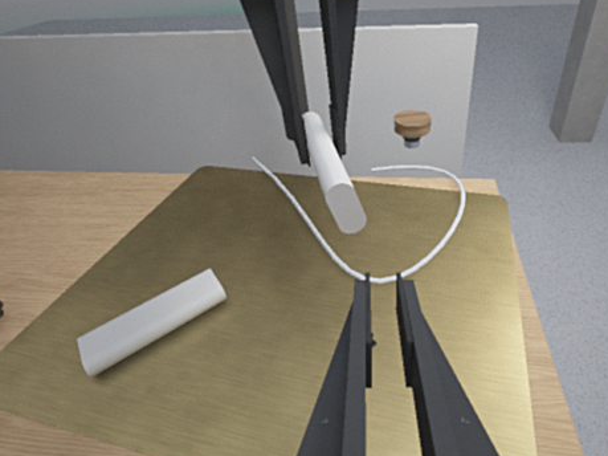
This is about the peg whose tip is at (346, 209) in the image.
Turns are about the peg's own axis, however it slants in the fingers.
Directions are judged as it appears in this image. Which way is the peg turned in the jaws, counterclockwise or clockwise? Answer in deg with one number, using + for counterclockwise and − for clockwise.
15
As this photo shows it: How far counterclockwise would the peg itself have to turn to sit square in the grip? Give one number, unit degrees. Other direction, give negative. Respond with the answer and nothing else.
-15
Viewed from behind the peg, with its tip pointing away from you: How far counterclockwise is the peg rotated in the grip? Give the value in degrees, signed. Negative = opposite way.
-15
